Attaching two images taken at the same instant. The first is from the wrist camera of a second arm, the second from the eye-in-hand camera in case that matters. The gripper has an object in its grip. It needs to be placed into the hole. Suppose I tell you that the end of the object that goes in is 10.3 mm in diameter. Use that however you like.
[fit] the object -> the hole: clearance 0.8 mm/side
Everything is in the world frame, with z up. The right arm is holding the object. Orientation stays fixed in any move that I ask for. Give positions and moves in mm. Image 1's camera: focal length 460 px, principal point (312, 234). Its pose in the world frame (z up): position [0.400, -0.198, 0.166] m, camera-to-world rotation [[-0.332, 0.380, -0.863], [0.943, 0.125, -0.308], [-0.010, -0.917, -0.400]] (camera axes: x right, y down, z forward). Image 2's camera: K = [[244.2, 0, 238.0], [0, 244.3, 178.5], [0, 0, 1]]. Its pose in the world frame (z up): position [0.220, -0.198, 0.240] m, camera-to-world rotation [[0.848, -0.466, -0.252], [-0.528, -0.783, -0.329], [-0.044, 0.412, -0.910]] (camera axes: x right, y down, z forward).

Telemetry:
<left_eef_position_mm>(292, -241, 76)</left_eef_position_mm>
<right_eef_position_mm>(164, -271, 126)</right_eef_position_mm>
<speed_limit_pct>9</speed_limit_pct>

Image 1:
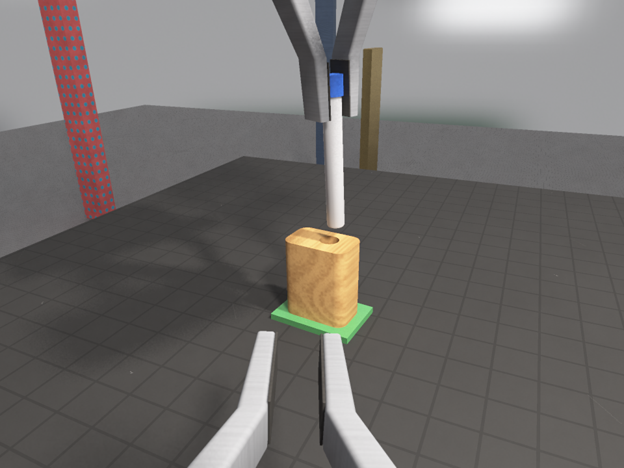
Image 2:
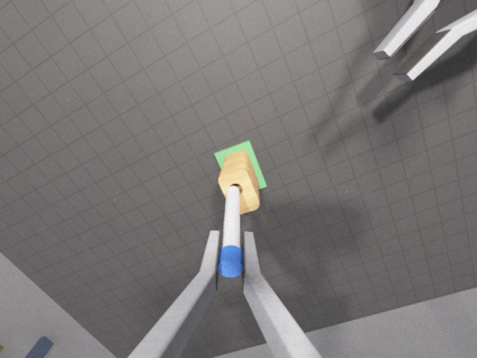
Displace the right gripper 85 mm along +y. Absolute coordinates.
(164, -186, 126)
